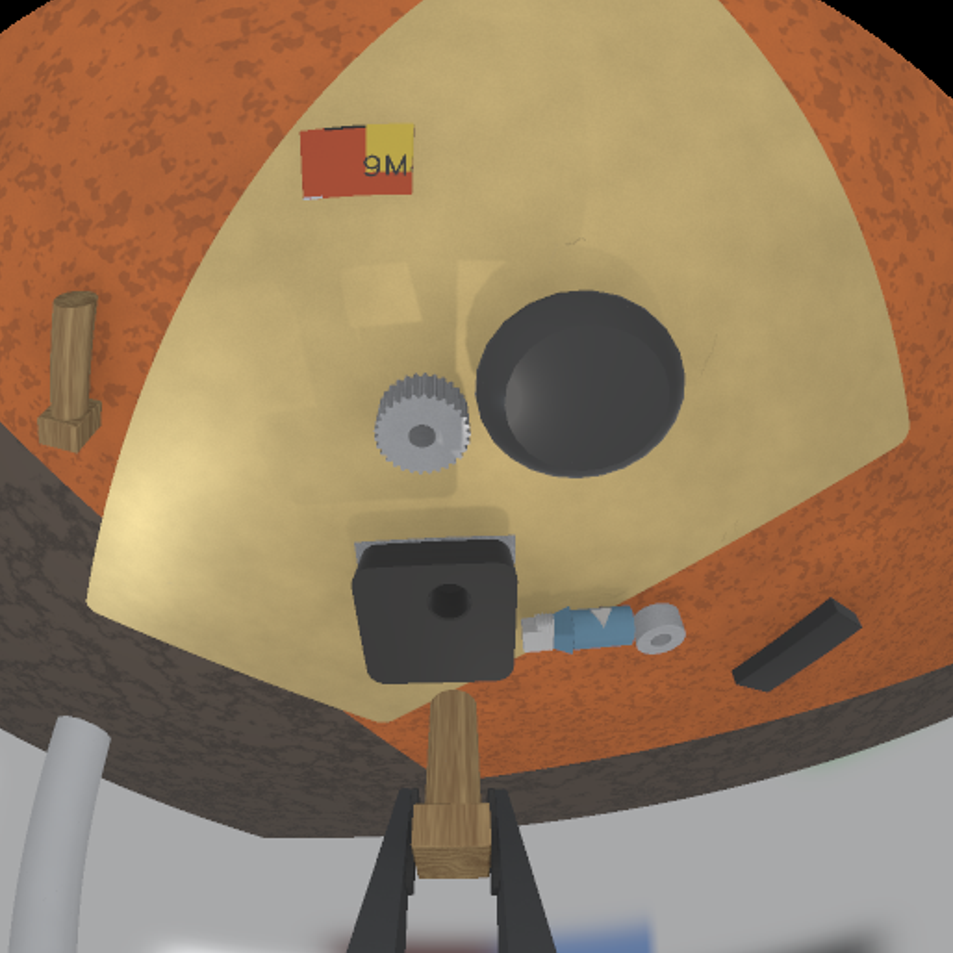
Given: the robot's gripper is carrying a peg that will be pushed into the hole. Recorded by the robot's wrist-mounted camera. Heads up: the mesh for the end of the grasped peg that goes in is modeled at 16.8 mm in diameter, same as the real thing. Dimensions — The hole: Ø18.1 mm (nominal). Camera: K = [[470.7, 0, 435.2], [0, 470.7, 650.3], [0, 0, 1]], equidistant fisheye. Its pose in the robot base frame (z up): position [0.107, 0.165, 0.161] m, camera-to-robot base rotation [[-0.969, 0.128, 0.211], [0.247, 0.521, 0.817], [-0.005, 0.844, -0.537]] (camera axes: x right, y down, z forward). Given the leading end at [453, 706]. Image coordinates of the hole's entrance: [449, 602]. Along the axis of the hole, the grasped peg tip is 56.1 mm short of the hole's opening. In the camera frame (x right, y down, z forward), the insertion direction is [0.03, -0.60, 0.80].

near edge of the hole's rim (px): [449, 584]
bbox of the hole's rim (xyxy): [429, 584, 469, 619]
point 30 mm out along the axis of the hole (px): [449, 642]
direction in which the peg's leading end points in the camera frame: [0.03, -0.60, 0.80]
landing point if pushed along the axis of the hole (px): [453, 621]
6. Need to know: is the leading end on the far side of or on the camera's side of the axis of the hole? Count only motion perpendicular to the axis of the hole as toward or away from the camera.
far side
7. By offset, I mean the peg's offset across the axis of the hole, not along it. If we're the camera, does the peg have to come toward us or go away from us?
toward us
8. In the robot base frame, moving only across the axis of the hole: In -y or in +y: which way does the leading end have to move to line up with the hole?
-y
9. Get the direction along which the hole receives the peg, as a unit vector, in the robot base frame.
[0.06, 0.35, -0.94]
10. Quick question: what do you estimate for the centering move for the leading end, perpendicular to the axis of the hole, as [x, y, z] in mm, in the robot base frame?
[-0.5, -9.4, -3.5]
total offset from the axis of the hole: 10.1 mm
